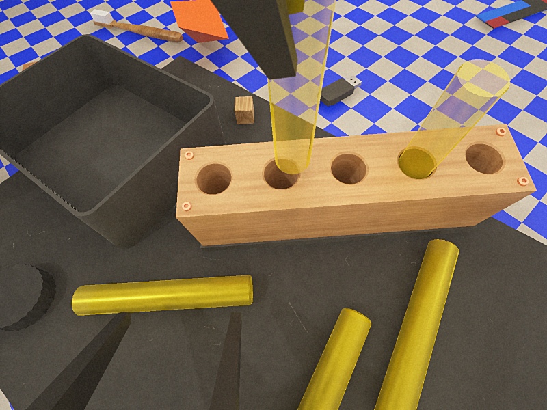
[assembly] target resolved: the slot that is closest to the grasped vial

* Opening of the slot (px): (281, 172)
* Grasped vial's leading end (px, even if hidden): (292, 158)
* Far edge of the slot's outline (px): (281, 157)
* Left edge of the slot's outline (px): (263, 172)
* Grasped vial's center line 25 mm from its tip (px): (293, 132)
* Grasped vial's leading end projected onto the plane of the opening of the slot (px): (292, 170)
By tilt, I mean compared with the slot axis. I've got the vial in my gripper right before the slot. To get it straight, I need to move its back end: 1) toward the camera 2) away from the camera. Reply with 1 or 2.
2
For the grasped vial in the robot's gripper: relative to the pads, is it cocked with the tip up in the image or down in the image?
Down
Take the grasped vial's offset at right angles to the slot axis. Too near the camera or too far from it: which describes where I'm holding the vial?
Too far from it.
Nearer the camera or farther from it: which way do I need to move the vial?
Nearer the camera.
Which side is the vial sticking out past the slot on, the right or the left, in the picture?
right
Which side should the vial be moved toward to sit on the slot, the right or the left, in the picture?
left
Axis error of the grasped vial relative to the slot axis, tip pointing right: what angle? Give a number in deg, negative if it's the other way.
1
